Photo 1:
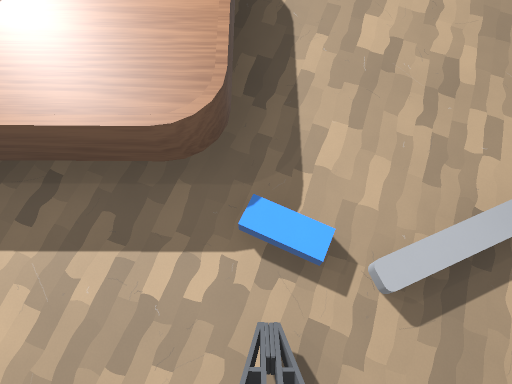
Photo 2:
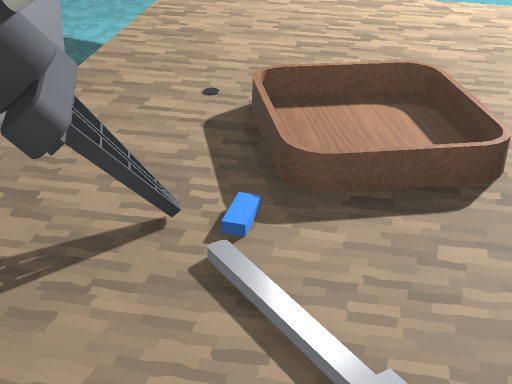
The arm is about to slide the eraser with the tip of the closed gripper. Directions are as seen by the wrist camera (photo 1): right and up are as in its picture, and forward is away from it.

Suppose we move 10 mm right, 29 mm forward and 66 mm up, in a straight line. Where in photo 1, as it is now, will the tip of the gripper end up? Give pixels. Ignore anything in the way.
(282, 199)

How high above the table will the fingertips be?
6 mm

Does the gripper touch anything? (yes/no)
yes
